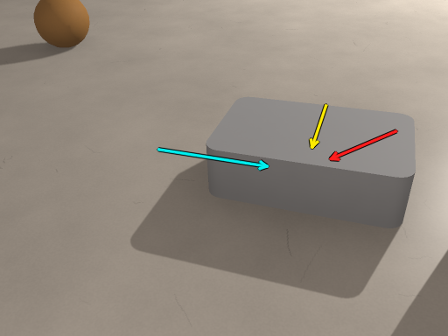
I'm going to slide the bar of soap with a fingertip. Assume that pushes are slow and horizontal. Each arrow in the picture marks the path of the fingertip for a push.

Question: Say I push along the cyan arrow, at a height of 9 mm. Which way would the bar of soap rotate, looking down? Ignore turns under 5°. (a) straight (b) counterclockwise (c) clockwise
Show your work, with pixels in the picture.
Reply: The push goes from (158, 149) to (266, 166).
In the picture, it goes mostly right.
The center of mass is at (310, 154).
The push's line passes below the center of mass.
Pushing right, below the center of mass, turns it counterclockwise.
Answer: b
